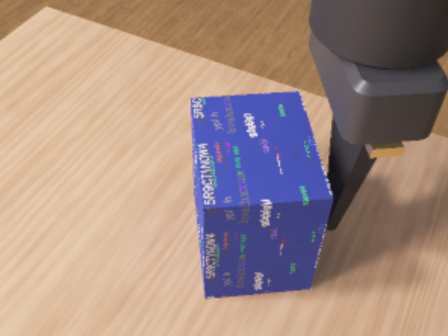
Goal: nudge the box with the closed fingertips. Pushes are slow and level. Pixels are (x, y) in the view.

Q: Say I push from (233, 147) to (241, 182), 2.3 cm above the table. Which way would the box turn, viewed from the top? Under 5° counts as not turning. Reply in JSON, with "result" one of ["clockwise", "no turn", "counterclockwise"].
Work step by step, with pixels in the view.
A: In the view, it goes mostly down.
The center of mass is at (252, 195). Projected to the push's height, it's at (250, 219).
The push's line passes through the center of mass.
Pushing down, through the center of mass, slides it with almost no turn.
Answer: {"result": "no turn"}
